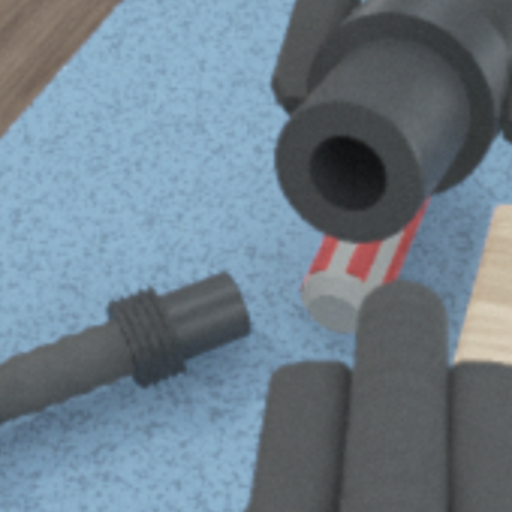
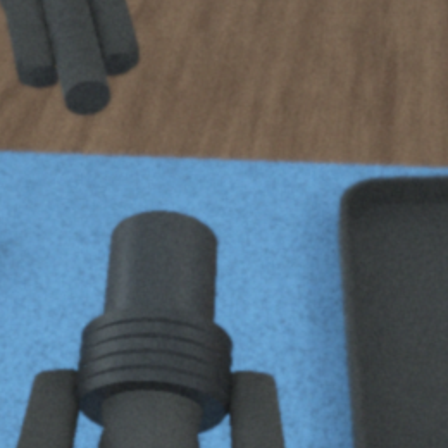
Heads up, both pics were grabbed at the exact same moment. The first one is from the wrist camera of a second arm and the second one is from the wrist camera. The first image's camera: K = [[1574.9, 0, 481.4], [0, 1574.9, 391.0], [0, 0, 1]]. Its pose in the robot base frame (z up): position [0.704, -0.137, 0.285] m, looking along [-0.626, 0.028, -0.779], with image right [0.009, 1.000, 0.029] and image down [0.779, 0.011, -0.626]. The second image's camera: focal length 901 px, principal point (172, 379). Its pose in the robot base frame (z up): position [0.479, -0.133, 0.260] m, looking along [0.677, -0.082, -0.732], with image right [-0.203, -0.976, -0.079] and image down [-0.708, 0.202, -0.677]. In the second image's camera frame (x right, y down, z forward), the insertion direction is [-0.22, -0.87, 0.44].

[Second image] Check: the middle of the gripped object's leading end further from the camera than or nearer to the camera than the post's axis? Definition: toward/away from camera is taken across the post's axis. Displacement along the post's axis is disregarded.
further

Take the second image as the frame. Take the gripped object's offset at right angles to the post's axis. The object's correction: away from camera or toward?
Toward the camera.

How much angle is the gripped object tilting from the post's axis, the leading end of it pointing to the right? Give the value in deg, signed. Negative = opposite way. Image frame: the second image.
15.8

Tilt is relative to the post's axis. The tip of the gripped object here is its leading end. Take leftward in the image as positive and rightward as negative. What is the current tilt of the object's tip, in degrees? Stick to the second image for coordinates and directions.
-15.8°
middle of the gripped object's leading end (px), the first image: (347, 173)
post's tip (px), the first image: (402, 319)
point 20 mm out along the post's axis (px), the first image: (407, 209)
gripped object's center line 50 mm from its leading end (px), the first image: (474, 11)
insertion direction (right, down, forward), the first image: [0.02, 0.56, -0.83]
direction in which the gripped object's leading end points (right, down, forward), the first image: [-0.25, 0.53, -0.81]
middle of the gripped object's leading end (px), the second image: (164, 241)
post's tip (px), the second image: (87, 98)
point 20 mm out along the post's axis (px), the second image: (110, 194)
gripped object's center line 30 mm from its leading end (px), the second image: (151, 424)
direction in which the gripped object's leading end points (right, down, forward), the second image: [0.06, -0.90, 0.43]
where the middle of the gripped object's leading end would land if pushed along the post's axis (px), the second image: (126, 96)
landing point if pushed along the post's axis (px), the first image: (329, 328)

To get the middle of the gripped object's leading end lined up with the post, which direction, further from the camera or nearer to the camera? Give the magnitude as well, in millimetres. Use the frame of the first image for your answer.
nearer, 2 mm

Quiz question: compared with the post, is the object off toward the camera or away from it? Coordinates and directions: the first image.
Away from it
